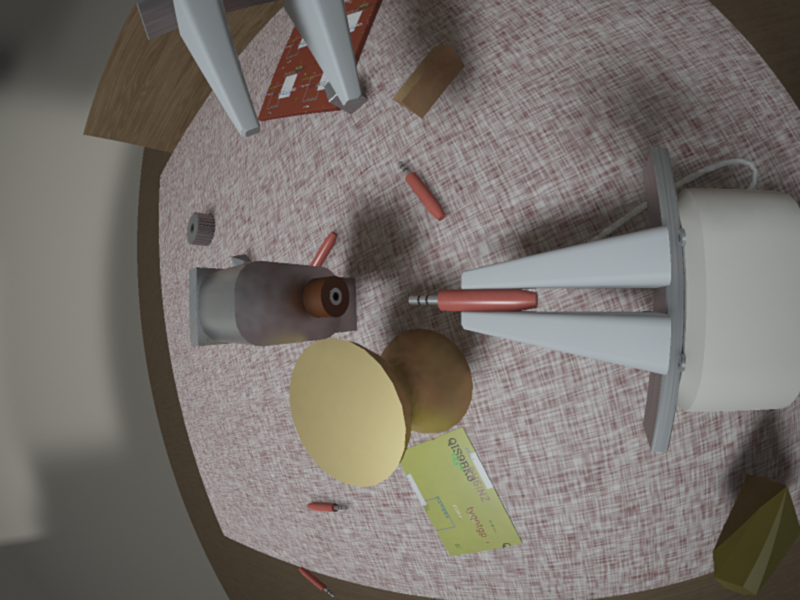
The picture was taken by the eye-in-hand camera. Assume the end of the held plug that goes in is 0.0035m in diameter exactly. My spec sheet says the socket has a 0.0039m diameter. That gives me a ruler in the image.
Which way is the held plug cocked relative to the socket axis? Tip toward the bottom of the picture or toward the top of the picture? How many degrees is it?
3 degrees up
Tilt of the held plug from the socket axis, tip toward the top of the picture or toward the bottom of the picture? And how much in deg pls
3 degrees up
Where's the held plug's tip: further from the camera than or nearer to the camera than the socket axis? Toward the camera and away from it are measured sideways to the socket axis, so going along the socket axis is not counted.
Further
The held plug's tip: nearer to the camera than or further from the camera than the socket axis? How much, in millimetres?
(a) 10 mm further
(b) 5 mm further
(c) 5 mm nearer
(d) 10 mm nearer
a
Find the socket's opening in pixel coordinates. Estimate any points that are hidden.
[335, 296]
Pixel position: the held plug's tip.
[410, 300]
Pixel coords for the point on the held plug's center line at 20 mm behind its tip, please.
[457, 300]
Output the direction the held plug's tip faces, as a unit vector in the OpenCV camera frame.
[-0.84, 0.00, 0.55]
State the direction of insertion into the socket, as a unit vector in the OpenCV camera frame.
[-0.84, 0.05, 0.54]
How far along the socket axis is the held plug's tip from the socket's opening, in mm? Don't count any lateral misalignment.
30 mm
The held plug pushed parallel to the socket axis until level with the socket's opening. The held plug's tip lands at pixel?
[351, 303]
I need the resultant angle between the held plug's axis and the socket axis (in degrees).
3
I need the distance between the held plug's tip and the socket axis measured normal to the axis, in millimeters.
11
